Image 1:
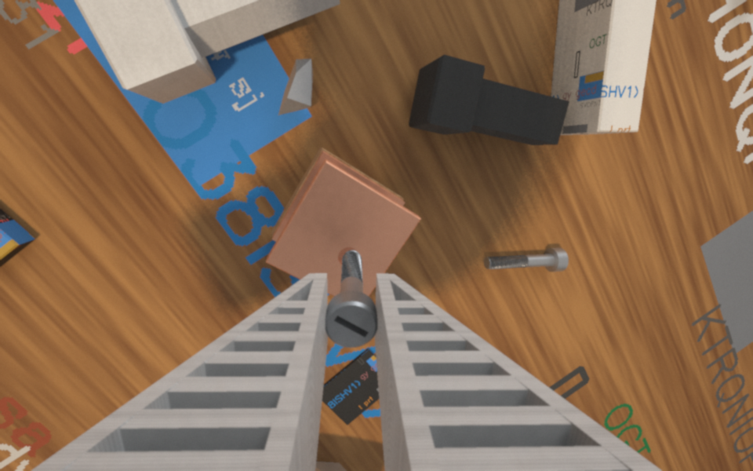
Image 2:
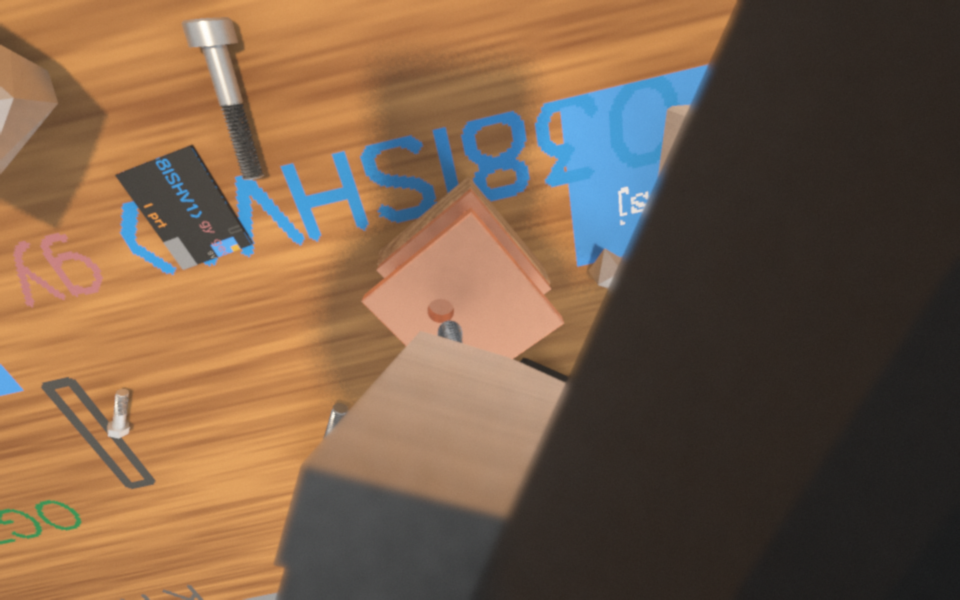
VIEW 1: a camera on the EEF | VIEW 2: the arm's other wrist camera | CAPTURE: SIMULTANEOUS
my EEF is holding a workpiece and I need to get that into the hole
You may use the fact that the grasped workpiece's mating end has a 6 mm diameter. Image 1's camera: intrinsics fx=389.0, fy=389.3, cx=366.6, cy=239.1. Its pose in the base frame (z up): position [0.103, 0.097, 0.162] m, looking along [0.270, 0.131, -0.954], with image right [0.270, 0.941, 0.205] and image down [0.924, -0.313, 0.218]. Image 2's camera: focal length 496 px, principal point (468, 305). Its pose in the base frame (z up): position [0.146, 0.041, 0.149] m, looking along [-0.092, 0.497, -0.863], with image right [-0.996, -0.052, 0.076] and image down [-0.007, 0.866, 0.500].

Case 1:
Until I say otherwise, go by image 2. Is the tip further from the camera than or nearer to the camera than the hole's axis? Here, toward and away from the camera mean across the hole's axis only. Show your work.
Image 2: tip at (449, 331), hole at (440, 311)
Image 1: tip at (352, 258), hole at (348, 257)
Let g be the gap along the axis, d the offset away from image 2's camera, and s the offset to the right in image 2
s ≈ 2.8 mm
In image 2 it looks 4.5 mm out along the axis: 0.43 g + 0.9 d - 0.02 s = 4.5
In image 1 it looks 0.9 mm across the axis (right is positive): 1.0 d + 0.02 s = 0.9
Solving: g = 8.8 mm, d = 0.8 mm
Answer: Further
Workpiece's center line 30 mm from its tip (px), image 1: (351, 306)
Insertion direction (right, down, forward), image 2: [0.00, -0.42, 0.91]
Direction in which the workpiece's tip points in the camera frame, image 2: [-0.03, -0.32, 0.95]
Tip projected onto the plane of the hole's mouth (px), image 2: (451, 315)
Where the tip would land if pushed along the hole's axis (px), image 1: (349, 248)
